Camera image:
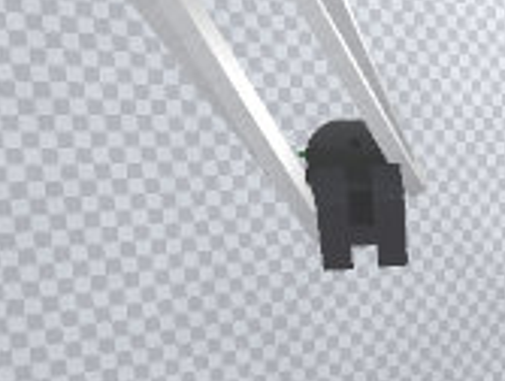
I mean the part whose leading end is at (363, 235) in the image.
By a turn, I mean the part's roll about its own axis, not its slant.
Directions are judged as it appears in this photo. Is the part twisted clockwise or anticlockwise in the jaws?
Clockwise
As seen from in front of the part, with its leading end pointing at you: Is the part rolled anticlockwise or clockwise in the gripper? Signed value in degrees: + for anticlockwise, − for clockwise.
-28
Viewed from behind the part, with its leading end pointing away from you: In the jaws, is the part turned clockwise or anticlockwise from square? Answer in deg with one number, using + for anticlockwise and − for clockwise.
28
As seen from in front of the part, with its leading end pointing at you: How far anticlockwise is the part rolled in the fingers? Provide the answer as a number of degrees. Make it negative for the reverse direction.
-28
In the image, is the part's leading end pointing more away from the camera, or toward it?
Toward
